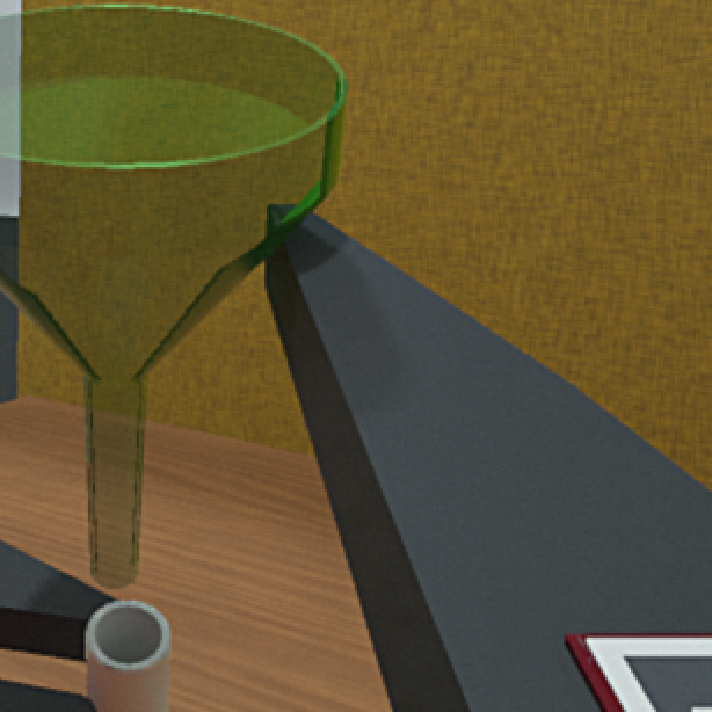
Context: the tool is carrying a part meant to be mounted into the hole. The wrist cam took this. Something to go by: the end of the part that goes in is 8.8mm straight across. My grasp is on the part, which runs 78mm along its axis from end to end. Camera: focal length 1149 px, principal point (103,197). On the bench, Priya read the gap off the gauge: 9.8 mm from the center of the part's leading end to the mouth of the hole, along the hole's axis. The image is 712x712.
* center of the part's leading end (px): (114,571)
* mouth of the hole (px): (128,634)
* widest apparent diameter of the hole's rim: 68 px
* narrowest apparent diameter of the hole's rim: 58 px
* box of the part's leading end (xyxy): [90, 554, 137, 589]
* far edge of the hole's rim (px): (128,605)
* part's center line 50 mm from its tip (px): (116,280)
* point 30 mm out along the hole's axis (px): (129,493)
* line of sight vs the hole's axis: 37°
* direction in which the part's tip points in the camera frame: [0.00, 0.89, 0.45]
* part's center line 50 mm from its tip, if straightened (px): (114,303)
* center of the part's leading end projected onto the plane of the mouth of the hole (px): (114,614)
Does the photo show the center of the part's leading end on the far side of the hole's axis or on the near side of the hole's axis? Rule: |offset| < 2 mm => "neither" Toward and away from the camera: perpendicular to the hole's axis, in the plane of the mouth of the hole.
far side
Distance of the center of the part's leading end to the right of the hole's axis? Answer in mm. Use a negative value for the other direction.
-2.1
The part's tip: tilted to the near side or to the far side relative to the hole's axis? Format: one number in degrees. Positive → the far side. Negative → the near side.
-6
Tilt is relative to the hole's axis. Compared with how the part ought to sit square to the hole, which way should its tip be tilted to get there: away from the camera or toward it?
Away from the camera
